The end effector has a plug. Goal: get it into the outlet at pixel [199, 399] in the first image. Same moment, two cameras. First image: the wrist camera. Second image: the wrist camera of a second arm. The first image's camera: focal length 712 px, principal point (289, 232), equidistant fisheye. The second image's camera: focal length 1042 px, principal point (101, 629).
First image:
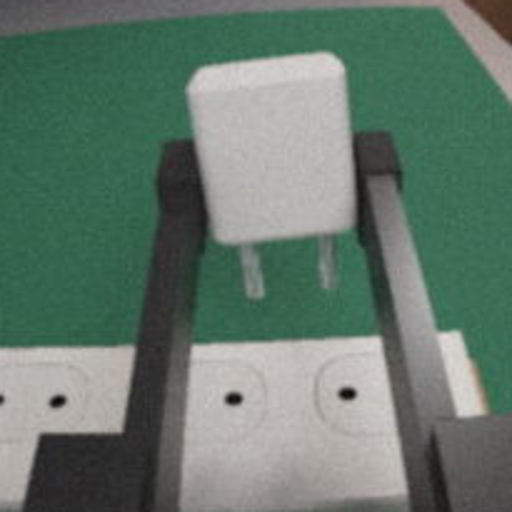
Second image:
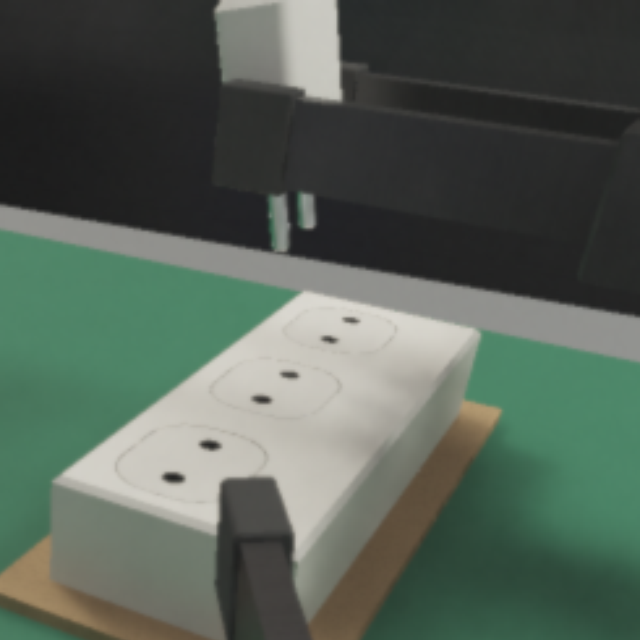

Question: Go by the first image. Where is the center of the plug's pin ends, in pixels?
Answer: (293, 290)
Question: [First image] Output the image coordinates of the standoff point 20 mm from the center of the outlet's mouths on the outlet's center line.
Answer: (189, 350)
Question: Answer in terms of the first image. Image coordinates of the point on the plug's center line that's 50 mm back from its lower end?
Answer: (268, 98)
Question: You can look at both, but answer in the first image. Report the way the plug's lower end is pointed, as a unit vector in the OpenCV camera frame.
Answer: [0.12, 0.90, 0.42]
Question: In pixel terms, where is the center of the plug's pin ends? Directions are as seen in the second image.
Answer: (294, 237)
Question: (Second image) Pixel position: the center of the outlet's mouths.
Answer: (276, 386)
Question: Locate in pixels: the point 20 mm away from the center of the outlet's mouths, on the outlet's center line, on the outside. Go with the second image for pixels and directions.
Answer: (287, 310)
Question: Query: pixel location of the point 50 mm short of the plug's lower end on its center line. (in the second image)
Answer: (278, 21)
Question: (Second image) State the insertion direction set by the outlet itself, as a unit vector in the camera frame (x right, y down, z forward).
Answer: [-0.05, 0.80, 0.60]
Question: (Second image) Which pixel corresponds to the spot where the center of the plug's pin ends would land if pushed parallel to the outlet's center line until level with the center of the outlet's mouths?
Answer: (278, 346)
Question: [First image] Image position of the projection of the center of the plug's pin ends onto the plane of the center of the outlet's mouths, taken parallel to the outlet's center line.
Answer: (296, 368)
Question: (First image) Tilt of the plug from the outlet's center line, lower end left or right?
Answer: Right
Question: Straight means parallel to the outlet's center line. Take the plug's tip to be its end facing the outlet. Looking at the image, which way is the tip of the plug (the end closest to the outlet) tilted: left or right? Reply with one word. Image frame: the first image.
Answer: right
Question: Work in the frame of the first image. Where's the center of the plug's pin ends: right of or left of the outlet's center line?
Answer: Right
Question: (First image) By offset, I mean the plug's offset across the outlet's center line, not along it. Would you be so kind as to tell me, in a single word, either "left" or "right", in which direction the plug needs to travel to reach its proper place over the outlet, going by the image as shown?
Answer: left
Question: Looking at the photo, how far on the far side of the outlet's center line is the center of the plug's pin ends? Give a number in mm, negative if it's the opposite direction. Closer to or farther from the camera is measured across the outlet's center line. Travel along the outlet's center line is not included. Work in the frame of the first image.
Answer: 8
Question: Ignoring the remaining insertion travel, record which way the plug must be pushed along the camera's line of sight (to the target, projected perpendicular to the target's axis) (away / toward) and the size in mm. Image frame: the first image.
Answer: Toward, 8 mm
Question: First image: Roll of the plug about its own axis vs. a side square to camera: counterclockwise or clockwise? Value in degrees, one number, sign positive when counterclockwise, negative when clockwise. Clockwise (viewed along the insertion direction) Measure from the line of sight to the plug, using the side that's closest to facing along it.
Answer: -2
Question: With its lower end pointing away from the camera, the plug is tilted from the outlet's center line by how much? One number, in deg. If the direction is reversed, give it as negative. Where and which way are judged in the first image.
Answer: -13
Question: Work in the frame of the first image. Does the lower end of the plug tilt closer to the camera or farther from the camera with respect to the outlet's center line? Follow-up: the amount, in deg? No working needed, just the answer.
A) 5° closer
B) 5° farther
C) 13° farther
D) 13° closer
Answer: D
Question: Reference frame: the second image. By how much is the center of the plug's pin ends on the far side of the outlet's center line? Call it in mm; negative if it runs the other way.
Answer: 29
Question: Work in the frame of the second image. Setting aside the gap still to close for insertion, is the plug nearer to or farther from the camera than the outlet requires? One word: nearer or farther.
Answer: farther
